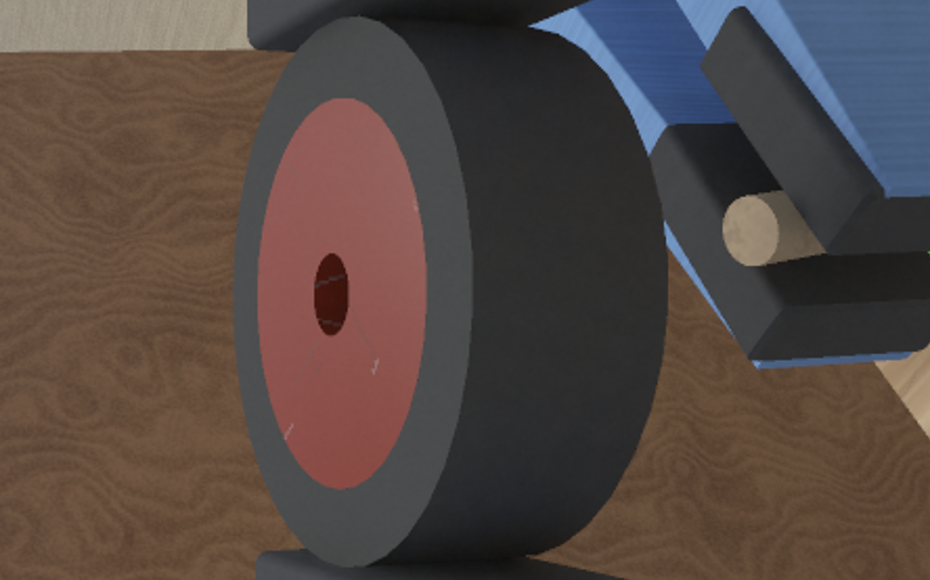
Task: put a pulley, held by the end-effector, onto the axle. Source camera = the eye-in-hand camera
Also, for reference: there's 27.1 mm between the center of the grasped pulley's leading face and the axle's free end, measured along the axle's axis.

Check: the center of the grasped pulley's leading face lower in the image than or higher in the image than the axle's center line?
Lower

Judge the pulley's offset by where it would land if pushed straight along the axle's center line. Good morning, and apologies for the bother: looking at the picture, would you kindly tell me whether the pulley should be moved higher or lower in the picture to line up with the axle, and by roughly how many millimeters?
Higher, by 1.5 mm

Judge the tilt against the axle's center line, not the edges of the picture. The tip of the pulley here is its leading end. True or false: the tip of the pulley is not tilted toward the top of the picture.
True

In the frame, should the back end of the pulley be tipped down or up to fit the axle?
down

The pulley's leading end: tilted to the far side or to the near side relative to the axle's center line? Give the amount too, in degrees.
Near side, 4.6°

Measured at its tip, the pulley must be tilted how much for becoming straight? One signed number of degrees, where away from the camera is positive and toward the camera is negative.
+4.6°
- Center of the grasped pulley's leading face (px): [504, 294]
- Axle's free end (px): [750, 231]
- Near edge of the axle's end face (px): [777, 226]
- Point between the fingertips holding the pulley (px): [355, 300]
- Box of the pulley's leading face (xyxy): [384, 28, 675, 555]
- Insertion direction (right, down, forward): [0.91, -0.17, 0.37]
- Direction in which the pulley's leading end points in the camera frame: [0.96, -0.01, 0.29]
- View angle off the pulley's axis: 58.2°
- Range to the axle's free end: 13.8 cm
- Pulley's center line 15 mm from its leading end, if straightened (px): [346, 324]
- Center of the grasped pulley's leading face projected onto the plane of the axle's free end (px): [755, 248]
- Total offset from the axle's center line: 1.6 mm
